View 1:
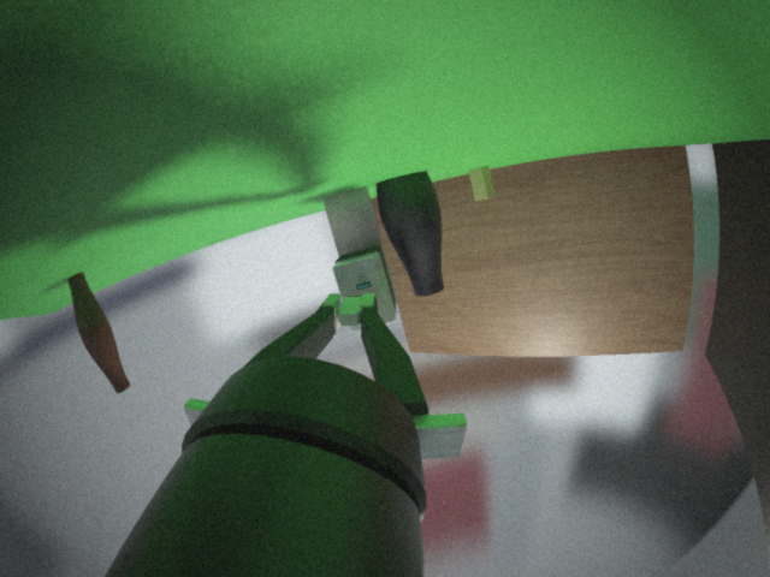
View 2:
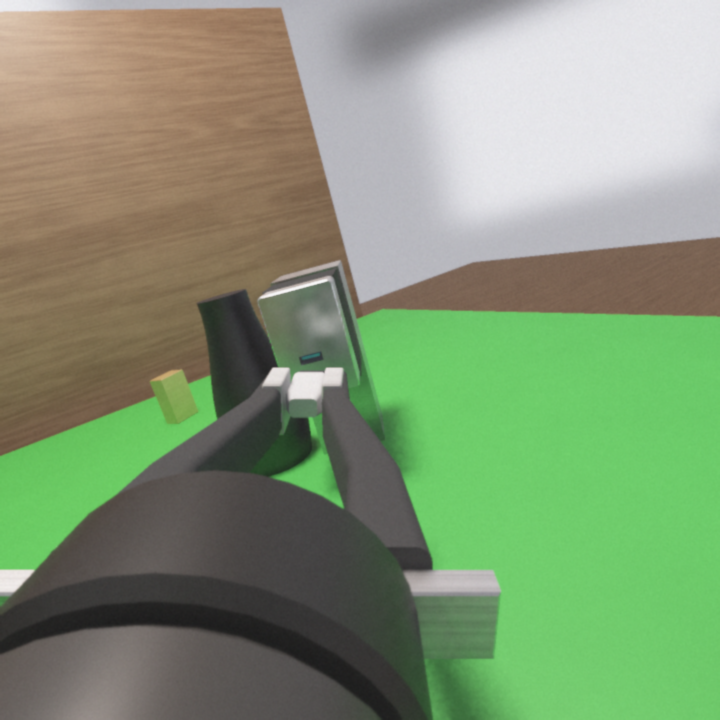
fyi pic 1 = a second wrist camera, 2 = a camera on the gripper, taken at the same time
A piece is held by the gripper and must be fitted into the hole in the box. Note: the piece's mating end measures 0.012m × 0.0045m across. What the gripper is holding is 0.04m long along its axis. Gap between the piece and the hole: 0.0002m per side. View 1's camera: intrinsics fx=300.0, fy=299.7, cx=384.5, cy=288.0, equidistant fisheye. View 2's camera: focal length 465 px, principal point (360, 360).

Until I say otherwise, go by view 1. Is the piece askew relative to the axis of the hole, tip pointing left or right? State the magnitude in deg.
0 degrees
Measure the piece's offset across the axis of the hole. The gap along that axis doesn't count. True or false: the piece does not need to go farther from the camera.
True
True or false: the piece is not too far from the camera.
False
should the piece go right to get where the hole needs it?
yes
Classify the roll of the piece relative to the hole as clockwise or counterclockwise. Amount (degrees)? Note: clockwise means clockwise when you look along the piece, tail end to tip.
15 degrees clockwise
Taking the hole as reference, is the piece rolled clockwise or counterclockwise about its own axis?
clockwise
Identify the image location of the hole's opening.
(363, 285)
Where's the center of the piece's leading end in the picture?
(355, 298)
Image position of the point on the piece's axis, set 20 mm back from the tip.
(352, 308)
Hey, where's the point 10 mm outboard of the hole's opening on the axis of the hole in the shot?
(362, 288)
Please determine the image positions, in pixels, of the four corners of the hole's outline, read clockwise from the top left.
(355, 284), (370, 280), (371, 286), (357, 290)
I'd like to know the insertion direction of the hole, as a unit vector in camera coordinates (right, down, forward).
[0.00, -0.28, 0.96]
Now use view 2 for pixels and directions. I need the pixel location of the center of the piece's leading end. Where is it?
(313, 374)
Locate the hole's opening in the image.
(311, 358)
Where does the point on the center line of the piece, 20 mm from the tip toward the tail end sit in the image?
(308, 389)
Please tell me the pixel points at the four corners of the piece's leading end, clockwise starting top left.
(300, 370), (326, 370), (326, 379), (300, 379)
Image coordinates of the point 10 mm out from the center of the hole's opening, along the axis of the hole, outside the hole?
(309, 364)
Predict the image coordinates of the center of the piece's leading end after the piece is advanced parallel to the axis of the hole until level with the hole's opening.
(319, 356)
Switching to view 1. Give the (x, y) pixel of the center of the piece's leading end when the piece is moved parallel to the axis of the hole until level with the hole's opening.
(358, 286)
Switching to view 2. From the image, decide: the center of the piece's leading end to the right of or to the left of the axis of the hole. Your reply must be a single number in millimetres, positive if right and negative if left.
4
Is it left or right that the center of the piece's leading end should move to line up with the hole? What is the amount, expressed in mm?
4 mm left
